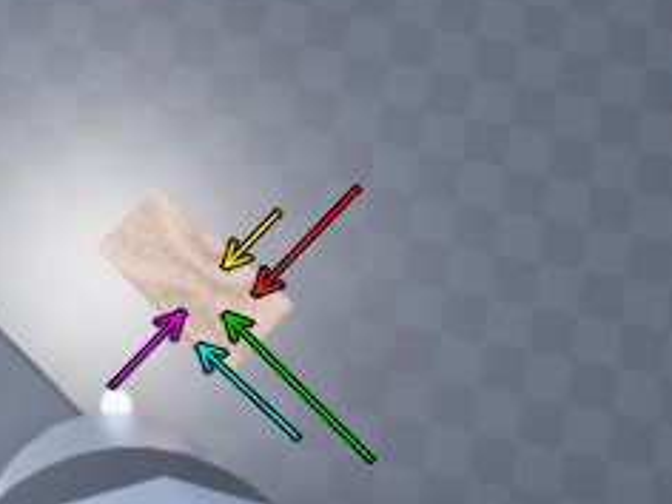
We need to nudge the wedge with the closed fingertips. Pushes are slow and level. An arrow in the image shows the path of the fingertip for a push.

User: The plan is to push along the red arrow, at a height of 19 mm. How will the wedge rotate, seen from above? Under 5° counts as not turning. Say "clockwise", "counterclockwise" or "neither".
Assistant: clockwise
